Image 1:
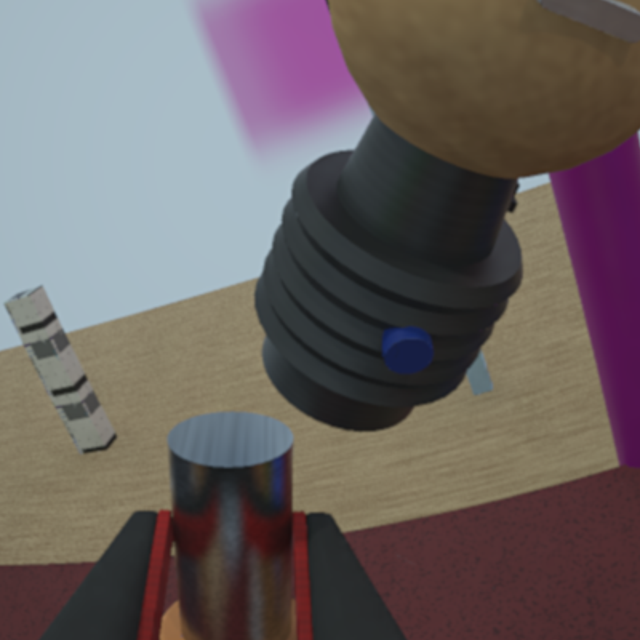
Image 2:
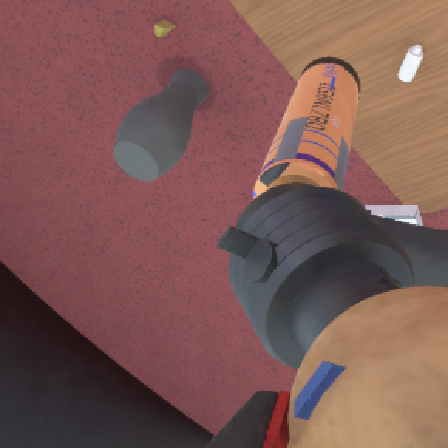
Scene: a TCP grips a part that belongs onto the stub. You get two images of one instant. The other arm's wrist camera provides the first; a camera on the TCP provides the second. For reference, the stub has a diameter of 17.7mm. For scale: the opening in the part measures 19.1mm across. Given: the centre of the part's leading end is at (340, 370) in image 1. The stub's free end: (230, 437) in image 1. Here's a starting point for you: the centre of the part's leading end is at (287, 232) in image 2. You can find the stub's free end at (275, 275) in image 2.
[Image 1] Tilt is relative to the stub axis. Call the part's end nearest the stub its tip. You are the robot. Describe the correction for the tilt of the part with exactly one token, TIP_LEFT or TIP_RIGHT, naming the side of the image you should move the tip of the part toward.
TIP_RIGHT
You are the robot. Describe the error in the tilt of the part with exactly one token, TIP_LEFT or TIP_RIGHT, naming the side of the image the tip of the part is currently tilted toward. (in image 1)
TIP_LEFT
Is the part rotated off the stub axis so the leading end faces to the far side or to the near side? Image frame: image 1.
Far side
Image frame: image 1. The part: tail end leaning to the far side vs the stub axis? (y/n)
No
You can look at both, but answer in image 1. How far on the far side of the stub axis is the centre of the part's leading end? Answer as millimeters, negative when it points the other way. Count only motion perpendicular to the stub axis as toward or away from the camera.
+7.3
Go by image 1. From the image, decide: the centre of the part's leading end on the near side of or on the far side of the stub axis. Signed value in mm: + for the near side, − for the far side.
-7.3
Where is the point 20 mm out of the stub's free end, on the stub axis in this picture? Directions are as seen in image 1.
(227, 302)
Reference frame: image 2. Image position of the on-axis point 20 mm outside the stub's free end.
(261, 329)
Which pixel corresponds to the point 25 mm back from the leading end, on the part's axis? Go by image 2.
(334, 298)
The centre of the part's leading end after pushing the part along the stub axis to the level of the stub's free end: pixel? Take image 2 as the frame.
(292, 215)
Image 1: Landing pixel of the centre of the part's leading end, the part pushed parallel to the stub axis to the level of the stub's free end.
(339, 415)
